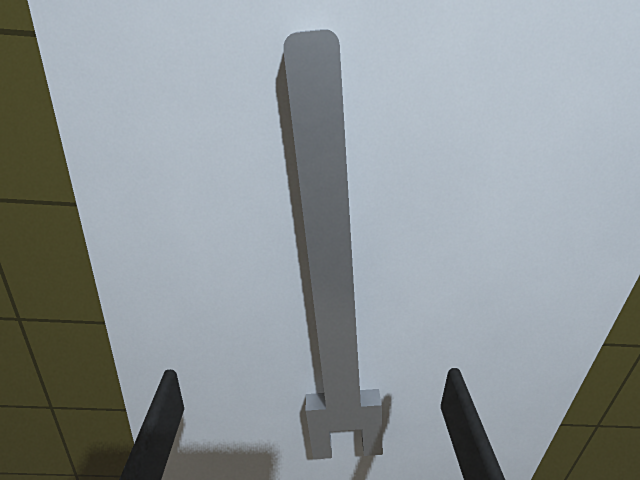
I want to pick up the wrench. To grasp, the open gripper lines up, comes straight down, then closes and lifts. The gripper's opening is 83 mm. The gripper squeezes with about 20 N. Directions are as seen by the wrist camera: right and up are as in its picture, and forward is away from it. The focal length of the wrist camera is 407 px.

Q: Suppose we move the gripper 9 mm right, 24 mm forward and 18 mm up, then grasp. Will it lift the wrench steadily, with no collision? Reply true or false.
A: true

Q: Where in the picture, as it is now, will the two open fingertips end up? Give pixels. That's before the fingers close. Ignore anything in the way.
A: (227, 317) and (447, 316)

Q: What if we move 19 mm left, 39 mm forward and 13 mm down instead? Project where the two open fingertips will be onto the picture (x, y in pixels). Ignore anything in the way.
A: (168, 385) and (369, 384)

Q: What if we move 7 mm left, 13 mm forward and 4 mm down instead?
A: (174, 387) and (412, 385)

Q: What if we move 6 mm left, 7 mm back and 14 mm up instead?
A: (153, 350) and (430, 349)
